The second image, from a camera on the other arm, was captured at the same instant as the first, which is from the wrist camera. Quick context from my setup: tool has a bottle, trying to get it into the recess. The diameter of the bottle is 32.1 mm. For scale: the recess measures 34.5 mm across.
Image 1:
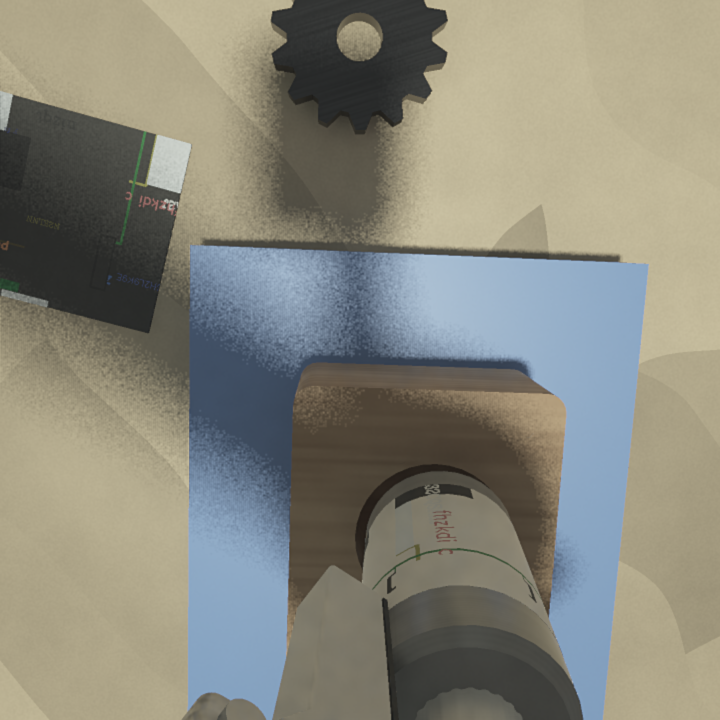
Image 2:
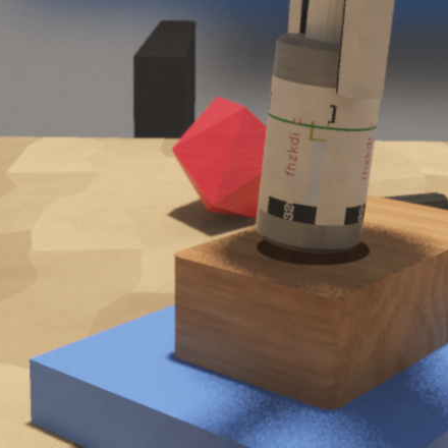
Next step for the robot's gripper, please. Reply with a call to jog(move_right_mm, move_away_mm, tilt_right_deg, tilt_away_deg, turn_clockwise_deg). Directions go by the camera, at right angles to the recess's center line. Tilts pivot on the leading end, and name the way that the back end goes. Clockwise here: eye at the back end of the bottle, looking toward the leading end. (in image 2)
jog(1.9, 0.6, -5, 0, 0)
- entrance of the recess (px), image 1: (431,537)
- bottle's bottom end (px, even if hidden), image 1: (438,536)
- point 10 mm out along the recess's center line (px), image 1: (437,557)
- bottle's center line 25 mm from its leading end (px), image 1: (447,597)
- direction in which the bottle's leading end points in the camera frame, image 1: [0.05, -0.20, 0.98]
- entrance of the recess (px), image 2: (313,248)
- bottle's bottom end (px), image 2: (307,239)
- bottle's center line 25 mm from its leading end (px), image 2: (317,158)
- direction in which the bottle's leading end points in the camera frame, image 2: [-0.12, 0.97, 0.19]
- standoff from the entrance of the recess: 2.9 mm
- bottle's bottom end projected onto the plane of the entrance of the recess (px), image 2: (307,248)
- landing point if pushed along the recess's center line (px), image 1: (437,531)

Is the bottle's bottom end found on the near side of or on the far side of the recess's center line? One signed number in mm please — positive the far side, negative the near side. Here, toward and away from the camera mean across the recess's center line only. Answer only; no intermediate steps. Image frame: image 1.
-1.1
